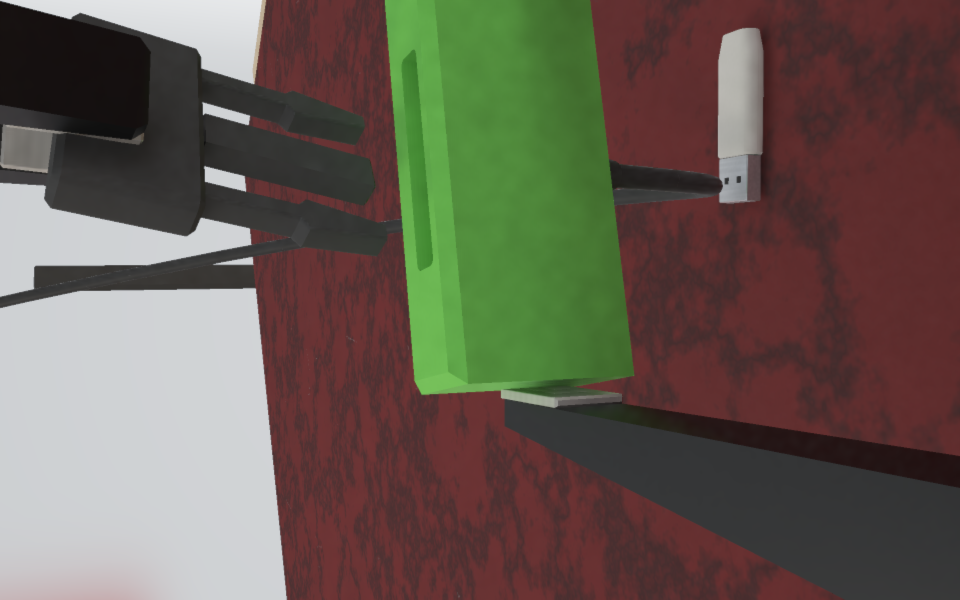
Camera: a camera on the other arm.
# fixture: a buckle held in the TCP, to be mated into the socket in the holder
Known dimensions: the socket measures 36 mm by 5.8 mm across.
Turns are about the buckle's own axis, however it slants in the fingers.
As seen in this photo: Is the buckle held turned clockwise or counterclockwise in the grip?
counterclockwise
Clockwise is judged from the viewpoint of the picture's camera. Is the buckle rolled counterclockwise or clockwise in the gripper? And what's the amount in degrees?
30 deg counterclockwise
